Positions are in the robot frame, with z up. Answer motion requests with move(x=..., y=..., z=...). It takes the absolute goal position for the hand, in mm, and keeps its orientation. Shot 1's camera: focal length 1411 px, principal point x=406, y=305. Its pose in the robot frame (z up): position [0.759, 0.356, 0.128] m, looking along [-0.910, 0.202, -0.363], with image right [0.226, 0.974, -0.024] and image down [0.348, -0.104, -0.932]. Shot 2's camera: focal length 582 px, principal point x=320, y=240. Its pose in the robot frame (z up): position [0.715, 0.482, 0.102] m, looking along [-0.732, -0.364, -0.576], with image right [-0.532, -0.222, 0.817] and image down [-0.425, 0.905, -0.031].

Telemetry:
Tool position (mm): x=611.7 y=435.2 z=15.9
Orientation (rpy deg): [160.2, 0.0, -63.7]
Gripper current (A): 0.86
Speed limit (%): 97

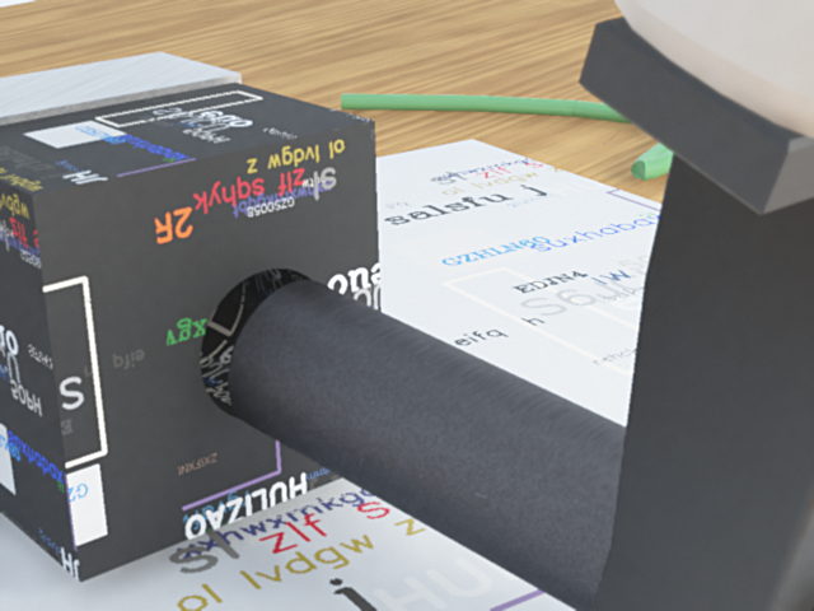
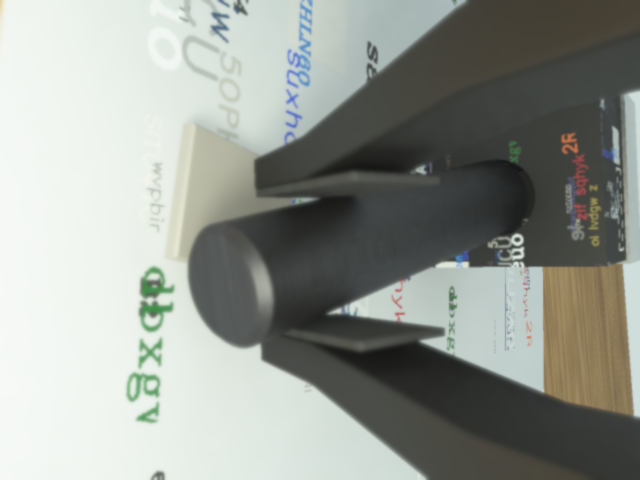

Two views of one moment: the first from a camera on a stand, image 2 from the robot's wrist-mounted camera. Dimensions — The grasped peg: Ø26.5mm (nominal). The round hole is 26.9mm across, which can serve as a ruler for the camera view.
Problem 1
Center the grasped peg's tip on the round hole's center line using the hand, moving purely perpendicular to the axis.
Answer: move(x=611.7, y=435.2, z=15.9)
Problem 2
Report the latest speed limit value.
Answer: 97%
